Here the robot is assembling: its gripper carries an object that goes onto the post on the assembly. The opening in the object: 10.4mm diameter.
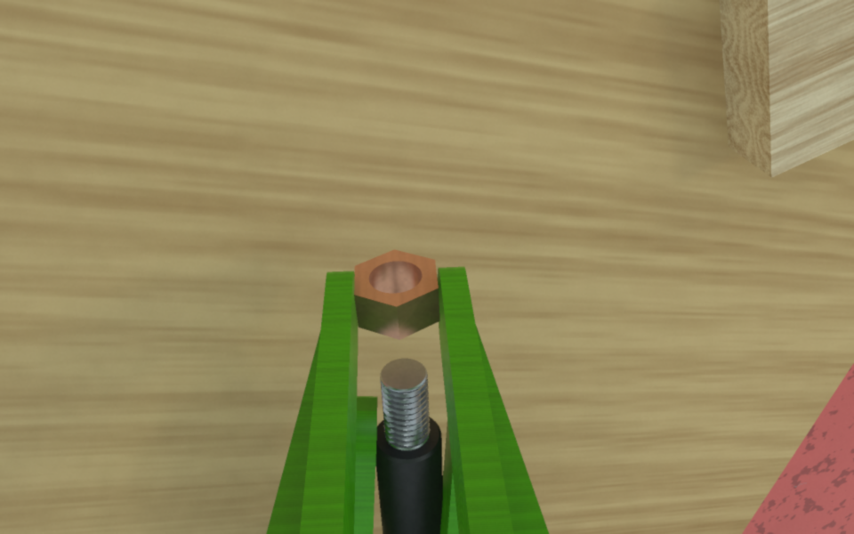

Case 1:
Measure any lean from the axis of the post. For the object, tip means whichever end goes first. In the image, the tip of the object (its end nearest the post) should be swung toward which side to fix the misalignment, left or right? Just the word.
left
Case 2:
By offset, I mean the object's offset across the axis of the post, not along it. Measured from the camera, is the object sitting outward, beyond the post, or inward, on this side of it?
Outward
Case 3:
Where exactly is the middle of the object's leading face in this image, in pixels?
(398, 310)
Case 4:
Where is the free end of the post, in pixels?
(403, 373)
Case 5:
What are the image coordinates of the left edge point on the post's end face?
(380, 374)
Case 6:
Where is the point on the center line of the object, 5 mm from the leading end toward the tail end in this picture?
(396, 290)
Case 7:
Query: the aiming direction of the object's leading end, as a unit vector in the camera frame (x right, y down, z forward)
[0.06, 0.80, 0.60]
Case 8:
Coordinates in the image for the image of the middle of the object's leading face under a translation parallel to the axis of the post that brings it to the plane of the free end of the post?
(401, 353)
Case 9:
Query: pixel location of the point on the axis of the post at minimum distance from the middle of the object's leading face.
(400, 329)
